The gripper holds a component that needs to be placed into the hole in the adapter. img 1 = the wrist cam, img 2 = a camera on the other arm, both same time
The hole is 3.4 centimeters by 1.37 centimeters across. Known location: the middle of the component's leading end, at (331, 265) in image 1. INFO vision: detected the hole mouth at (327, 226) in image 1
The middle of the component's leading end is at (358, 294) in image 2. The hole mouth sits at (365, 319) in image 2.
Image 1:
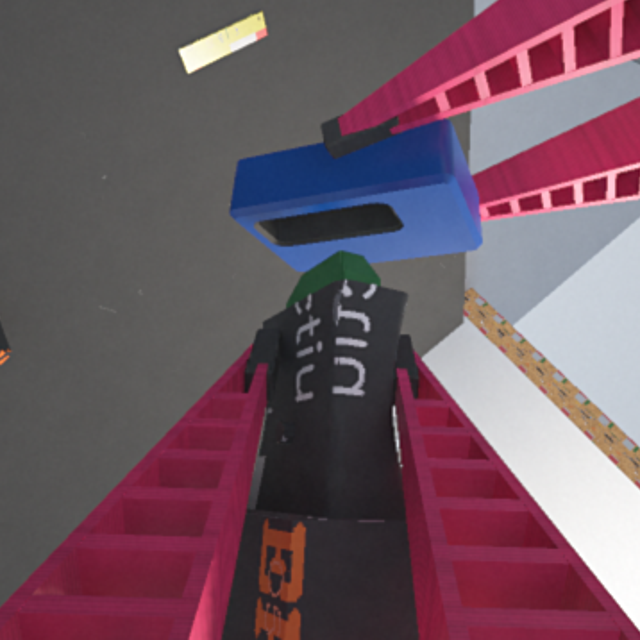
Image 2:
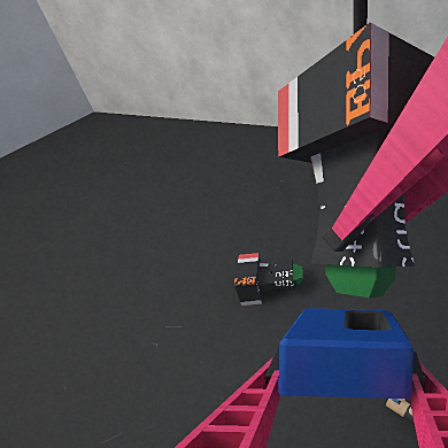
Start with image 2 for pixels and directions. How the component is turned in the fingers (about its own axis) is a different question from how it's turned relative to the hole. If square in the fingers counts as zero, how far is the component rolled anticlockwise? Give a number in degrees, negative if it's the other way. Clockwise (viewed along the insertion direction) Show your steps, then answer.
Across its tip, its midline runs from (351, 295) to (365, 293)
Square in the fingers, that would run from (355, 295) to (361, 293)
So it's rolled about 28° clockwise
So: -28
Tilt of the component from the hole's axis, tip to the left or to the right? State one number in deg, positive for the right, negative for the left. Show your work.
Tip at (358, 294)
50 mm back along its center line: (359, 157)
If it were straight, that would be at (363, 157)
The difference has a component of 4.0 px to the left
At about 2.75 px/mm, that's 4.0 / 2.75 = 1.5 mm
Its tail end leans asin(1.5 / 50) = 2° that way, so its tip points to the right
So: +2
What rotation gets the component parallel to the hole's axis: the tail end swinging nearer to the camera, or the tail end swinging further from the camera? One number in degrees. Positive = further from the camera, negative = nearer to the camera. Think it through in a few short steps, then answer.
If it were straight, the component would be seen about 83° from end-on
It's seen about 83° from end-on
Its tail end leans 83 - 83 = 0°
So: 0
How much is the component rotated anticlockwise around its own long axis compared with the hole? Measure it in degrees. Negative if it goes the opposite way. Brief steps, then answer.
Across its tip, its midline runs from (351, 295) to (365, 293)
Matched to the hole, that would run from (349, 294) to (367, 294)
So it's rolled about 38° anticlockwise
So: +38
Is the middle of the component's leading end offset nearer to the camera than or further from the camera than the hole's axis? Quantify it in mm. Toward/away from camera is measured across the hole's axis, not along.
Nearer, 0.2 mm
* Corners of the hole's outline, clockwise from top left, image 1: (253, 224), (385, 203), (402, 229), (279, 246)
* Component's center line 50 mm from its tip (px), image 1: (320, 498)
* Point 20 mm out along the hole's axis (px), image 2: (367, 265)
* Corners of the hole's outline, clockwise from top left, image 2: (347, 310), (380, 311), (388, 329), (347, 328)
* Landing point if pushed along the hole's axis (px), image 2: (357, 318)
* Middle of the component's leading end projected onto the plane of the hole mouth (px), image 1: (333, 231)
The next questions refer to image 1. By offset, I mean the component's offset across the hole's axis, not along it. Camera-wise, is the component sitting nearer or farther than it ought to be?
farther
